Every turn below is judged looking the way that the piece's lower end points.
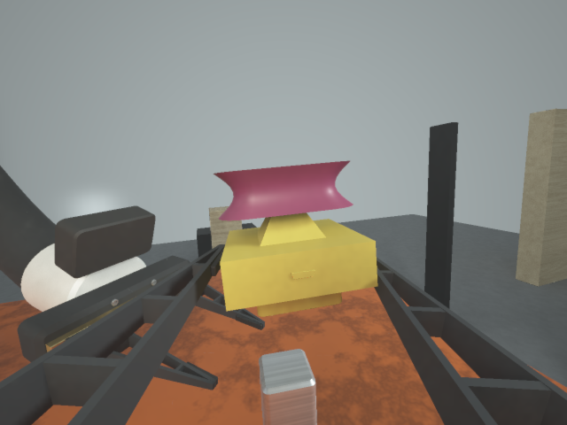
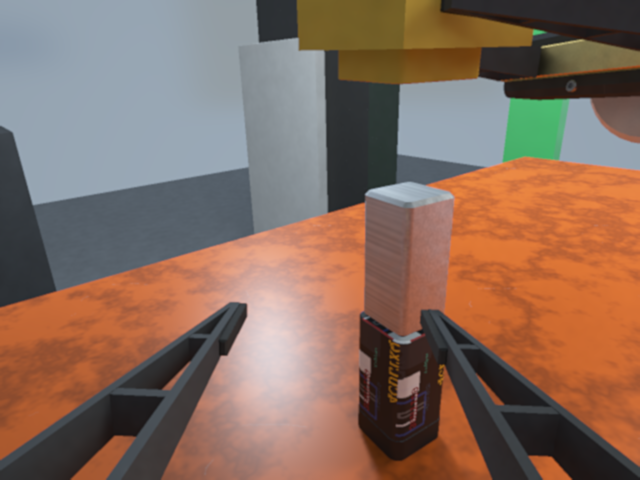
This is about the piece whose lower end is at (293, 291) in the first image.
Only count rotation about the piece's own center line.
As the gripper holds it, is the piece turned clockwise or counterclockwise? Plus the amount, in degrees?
Counterclockwise, 10.9 deg
